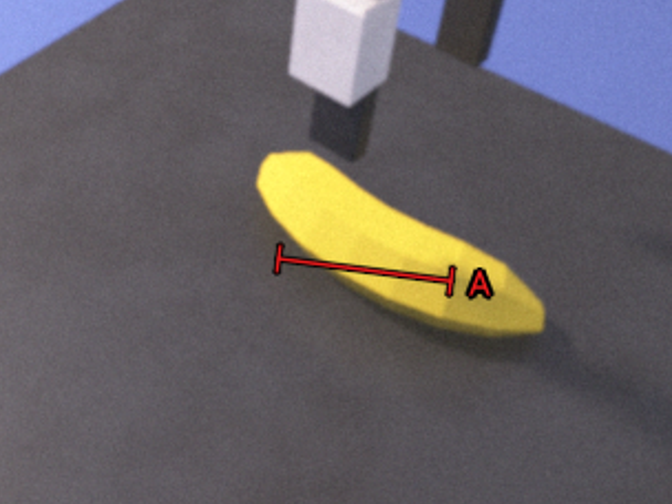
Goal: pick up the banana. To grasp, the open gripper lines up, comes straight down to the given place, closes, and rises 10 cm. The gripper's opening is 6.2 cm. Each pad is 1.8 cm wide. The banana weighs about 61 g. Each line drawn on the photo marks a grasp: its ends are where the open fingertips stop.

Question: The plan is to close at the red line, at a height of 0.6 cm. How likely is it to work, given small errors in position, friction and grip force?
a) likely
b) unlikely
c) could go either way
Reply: b
